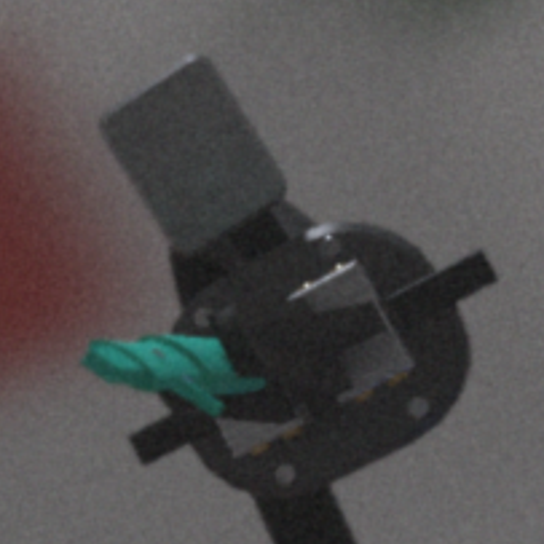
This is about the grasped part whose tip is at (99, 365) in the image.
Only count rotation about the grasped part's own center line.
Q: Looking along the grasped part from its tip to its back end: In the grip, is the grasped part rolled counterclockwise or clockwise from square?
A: counterclockwise
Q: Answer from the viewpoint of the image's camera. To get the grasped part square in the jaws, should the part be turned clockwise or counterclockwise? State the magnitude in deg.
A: clockwise, 28.6°
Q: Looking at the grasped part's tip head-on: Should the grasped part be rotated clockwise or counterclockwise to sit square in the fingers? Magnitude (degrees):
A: clockwise, 28.6°
